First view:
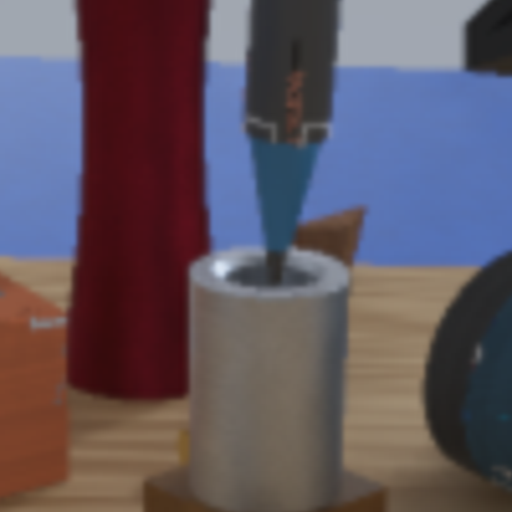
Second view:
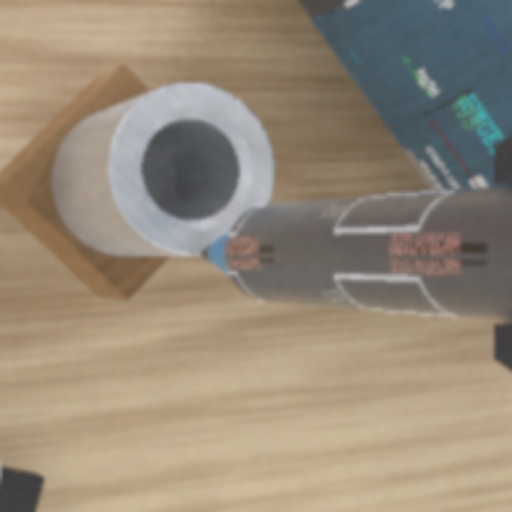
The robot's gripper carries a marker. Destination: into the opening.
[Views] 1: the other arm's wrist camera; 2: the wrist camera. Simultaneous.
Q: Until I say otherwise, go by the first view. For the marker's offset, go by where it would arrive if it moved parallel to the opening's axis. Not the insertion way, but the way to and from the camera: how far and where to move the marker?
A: 14.3 mm farther from the camera
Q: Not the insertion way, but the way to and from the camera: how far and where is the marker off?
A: 14.3 mm too close to the camera
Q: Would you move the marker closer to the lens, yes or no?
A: No
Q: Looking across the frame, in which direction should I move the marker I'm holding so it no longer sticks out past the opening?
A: To the left.
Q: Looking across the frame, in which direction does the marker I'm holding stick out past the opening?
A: To the right.
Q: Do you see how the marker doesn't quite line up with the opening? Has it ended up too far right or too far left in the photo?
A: It's ended up too far right.
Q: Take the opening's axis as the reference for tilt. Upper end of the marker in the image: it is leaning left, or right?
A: right
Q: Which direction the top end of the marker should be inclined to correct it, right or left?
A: It should be inclined to the left.
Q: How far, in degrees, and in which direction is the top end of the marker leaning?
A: 2.7° to the right
